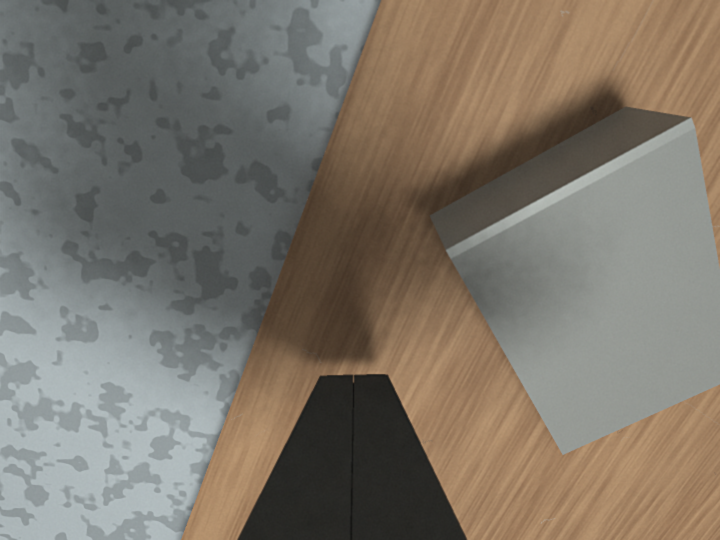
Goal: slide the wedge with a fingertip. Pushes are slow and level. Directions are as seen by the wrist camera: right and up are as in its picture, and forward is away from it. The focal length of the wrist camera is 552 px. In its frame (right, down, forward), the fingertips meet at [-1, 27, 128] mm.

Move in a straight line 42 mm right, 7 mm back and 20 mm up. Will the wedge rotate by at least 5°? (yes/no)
no
